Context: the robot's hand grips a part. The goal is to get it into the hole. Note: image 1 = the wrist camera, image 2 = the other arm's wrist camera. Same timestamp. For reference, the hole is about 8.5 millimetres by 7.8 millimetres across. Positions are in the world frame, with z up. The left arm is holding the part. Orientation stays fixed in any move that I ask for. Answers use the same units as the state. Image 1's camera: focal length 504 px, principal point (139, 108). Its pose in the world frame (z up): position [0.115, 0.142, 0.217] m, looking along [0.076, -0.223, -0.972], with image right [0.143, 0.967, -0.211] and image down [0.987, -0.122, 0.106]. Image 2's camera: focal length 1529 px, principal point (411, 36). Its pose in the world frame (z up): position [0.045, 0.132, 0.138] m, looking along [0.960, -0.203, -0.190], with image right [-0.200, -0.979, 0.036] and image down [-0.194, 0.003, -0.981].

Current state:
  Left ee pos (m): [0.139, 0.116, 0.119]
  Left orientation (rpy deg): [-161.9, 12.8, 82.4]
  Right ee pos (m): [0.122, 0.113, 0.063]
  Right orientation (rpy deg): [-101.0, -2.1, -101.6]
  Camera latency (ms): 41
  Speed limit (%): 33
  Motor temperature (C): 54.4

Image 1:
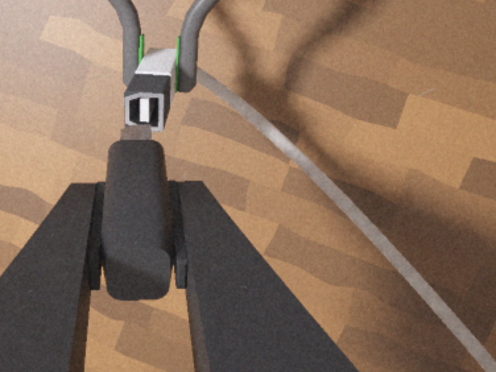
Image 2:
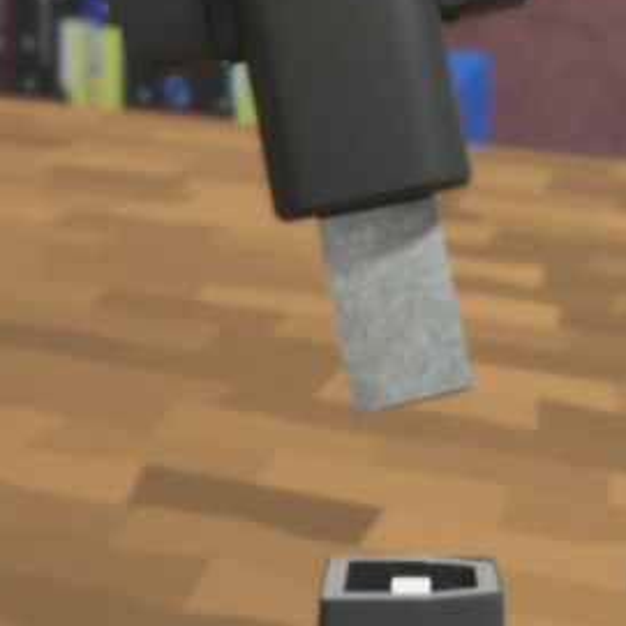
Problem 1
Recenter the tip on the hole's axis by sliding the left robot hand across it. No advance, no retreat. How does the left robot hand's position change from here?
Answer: [-0.002, 0.001, 0.001]
